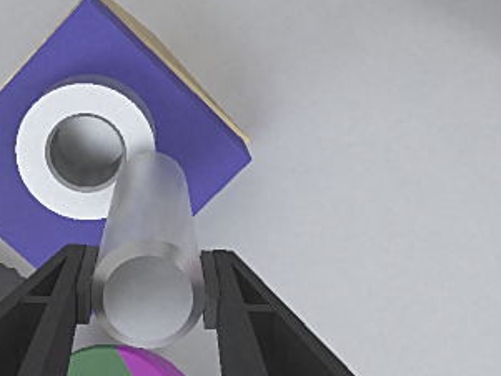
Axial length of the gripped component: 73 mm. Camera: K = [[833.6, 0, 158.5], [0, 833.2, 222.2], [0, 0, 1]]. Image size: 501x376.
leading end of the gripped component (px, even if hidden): (151, 185)
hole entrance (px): (85, 153)
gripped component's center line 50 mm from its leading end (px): (149, 250)
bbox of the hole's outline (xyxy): [49, 117, 122, 188]
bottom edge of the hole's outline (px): (86, 188)
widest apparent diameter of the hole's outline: 74 px
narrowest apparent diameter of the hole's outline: 70 px
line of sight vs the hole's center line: 14°
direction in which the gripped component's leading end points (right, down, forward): [0.00, -0.24, 0.97]
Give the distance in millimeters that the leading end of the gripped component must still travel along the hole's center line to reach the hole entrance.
Hard to tell from nearly end-on: about 0 to 5 mm. A look from the side would help.
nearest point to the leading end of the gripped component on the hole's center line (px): (85, 155)
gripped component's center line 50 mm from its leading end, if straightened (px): (147, 272)
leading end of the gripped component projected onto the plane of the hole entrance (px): (151, 183)
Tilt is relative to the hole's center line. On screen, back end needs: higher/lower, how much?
Lower, 4°
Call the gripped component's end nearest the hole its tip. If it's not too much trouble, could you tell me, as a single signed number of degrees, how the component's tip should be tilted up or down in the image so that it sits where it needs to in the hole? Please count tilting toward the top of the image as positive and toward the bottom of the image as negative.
+4°
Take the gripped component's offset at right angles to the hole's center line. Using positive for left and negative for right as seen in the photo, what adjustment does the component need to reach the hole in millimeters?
+13.8 mm
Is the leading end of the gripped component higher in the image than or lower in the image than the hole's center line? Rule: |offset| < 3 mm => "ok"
lower
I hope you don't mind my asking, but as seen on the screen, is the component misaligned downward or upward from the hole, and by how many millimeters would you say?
Downward, 6.5 mm
